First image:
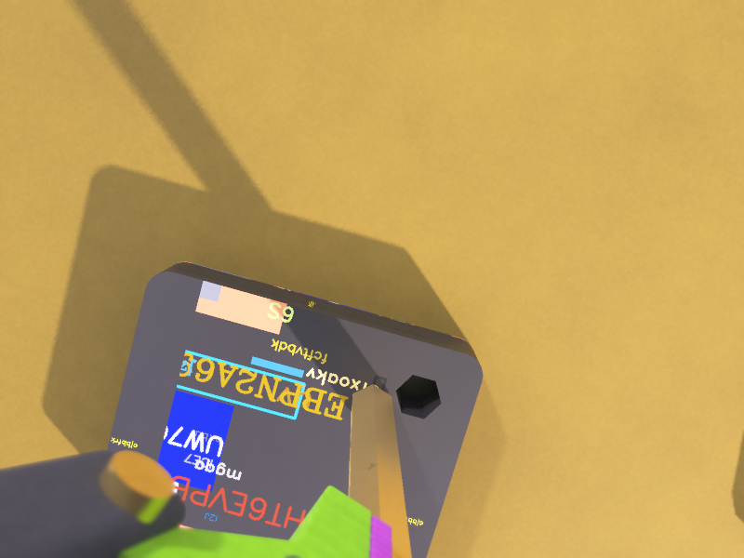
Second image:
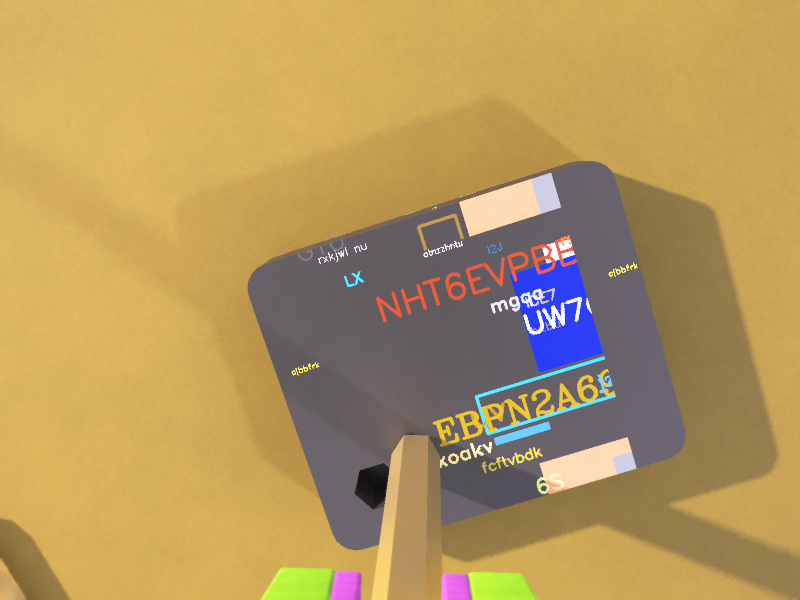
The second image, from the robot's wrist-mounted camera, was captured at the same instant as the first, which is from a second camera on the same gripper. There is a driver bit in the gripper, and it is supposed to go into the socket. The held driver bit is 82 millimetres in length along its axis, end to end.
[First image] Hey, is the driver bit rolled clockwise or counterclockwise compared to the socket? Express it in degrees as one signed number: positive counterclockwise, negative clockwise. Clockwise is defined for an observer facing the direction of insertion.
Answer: -19

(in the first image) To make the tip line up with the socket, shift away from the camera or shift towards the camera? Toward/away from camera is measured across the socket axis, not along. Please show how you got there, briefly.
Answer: The first image: tip at [371, 404], socket at [418, 397]
The second image: tip at [415, 454], socket at [378, 486]
Let g be the gap along the axis, d the offset away from the first image's camera, and s the offset to the right in the first image
s ≈ -8.2 mm
In the first image it looks 0.2 mm out along the axis: 0.31 g + 0.95 d + 0.09 s = 0.2
In the second image it looks -5.7 mm out along the axis: 0.37 g - 0.69 d + 0.62 s = -5.7
Solving: g = 0.1 mm, d = 1.0 mm
So: Towards

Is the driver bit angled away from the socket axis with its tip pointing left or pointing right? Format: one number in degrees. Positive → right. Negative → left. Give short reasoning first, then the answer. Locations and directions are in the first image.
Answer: Tip at [371, 404]
30 mm back along its center line: [374, 476]
If it were straight, that would be at [368, 475]
The difference has a component of 5.9 px right
At about 7.37 px/mm, that's 5.9 / 7.37 = 0.8 mm
Its tail end leans asin(0.8 / 30) = 2° that way, so its tip points left
So: -2

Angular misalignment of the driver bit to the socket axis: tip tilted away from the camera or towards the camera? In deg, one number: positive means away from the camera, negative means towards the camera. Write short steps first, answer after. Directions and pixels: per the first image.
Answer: Tip at [371, 404]
30 mm back along its center line: [374, 476]
If it were straight, that would be at [368, 475]
The difference has a component of 1.8 px away from the camera
At about 6.98 px/mm, that's 1.8 / 6.98 = 0.3 mm
Its tail end leans asin(0.3 / 30) = 1° that way, so its tip points towards the camera
So: -1
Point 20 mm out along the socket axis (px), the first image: [424, 438]
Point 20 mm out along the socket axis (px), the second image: [373, 540]
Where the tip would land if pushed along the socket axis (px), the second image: [415, 453]
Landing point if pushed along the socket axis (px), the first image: [371, 404]

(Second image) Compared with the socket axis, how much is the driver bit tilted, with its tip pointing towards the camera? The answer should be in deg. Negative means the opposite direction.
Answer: 1
